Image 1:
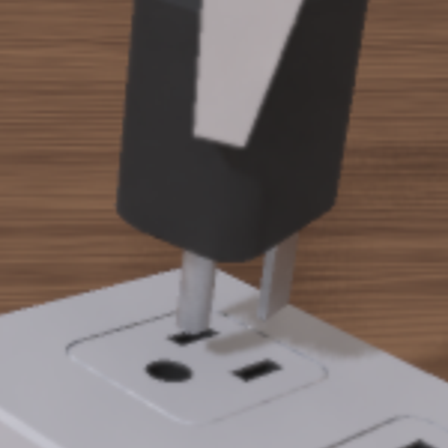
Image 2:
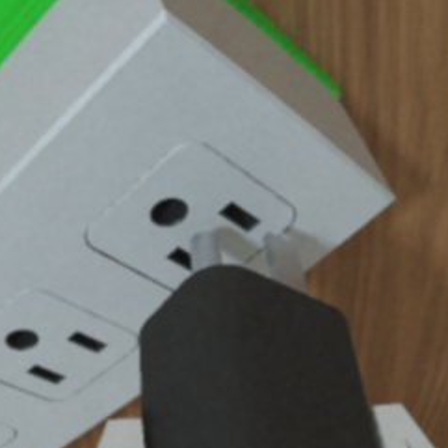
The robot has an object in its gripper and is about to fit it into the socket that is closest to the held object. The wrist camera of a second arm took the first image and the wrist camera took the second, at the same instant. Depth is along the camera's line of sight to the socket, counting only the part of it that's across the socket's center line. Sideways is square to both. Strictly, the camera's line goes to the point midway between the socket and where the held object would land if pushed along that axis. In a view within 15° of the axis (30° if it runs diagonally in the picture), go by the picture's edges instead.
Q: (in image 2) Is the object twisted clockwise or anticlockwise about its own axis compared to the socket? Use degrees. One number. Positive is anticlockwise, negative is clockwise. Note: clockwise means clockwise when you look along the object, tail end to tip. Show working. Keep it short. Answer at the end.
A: Across its tip, its midline runs from (192, 234) to (269, 269)
Matched to the socket, that would run from (198, 228) to (263, 275)
So it's rolled about 11° anticlockwise
=> 11
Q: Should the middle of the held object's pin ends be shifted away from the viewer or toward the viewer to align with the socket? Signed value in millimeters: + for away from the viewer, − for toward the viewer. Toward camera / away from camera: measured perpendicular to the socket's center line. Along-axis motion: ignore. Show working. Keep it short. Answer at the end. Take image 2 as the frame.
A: Image 2: tip at (232, 252), socket at (193, 227)
Image 1: tip at (215, 310), socket at (199, 361)
Let g be the gap along the axis, d the offset away from image 2's camera, and s the offset to the right in image 2
s ≈ 5.0 mm
In image 2 it looks 5.9 mm out along the axis: 0.72 g + 0.69 d - 0.02 s = 5.9
In image 1 it looks 1.2 mm across the axis (right is positive): 0.95 d - 0.31 s = 1.2
Solving: g = 5.6 mm, d = 2.9 mm
=> -2.9
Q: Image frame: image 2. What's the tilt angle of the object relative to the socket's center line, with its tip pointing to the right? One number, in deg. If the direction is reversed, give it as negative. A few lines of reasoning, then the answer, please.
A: Tip at (232, 252)
30 mm back along its center line: (254, 403)
If it were straight, that would be at (279, 404)
The difference has a component of 23.2 px to the left
At about 7.07 px/mm, that's 23.2 / 7.07 = 3.3 mm
Its tail end leans asin(3.3 / 30) = 6° that way, so its tip points to the right
=> 6
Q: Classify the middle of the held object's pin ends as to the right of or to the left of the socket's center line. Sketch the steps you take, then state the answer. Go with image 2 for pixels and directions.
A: Tip at (232, 252), socket at (193, 227)
Gap along the axis ≈ 5.5 mm
Pushed straight in, it lands at (224, 229)
Its miss has a component of 29.2 px to the right
Scale that way ≈ 5.87 px/mm
Offset = 29.2 / 5.87 = 5.0 mm
=> Right
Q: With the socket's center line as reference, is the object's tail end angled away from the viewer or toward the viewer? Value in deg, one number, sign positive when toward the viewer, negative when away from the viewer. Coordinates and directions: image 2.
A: 4
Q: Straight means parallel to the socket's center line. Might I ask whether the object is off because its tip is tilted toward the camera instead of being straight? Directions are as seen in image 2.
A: No
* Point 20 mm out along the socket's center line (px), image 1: (219, 227)
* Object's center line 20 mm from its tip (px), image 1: (231, 184)
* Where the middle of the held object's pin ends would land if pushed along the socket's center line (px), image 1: (210, 345)
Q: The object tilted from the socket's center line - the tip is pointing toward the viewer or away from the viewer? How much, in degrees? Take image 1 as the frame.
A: Away, 7 degrees
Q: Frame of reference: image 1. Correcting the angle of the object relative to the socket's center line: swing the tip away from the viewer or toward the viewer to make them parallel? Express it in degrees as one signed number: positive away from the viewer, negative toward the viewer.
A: -7
